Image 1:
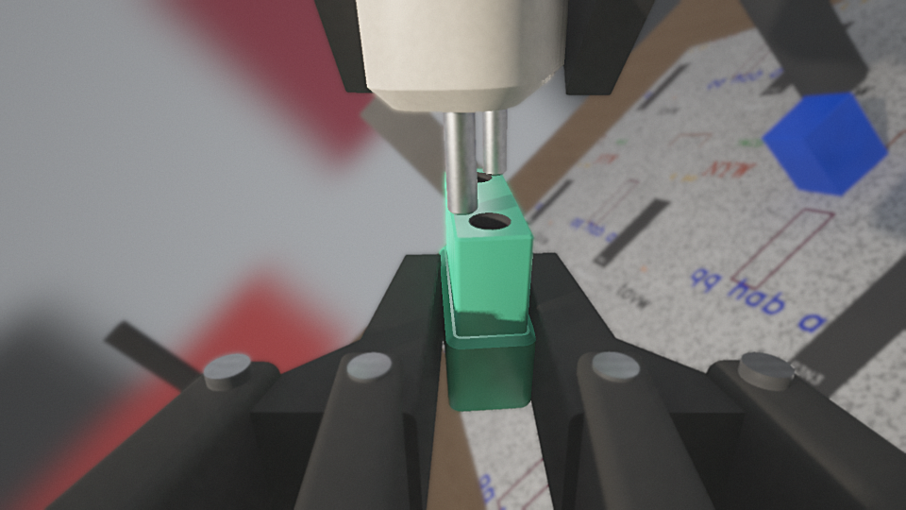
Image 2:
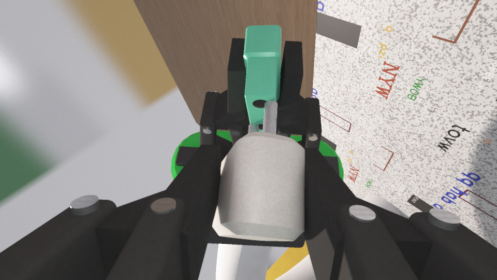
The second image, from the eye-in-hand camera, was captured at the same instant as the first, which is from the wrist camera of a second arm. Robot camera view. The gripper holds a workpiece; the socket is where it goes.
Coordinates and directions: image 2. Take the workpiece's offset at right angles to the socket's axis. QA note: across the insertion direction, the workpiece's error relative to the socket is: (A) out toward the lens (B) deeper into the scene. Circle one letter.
A

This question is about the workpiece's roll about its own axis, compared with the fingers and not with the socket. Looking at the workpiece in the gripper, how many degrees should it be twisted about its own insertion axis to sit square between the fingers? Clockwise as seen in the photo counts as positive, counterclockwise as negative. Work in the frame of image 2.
-17°

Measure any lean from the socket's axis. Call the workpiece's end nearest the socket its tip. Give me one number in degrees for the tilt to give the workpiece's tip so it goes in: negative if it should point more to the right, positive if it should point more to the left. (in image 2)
+2°

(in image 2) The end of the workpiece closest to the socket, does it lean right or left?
It leans right.

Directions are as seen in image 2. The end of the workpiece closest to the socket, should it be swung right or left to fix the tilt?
It should be swung left.

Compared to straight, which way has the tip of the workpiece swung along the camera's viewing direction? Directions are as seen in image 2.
Away from the camera

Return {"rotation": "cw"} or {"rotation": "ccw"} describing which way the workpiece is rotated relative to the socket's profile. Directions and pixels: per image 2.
{"rotation": "cw"}

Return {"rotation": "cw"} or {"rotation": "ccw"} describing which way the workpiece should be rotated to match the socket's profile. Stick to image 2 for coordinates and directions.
{"rotation": "ccw"}
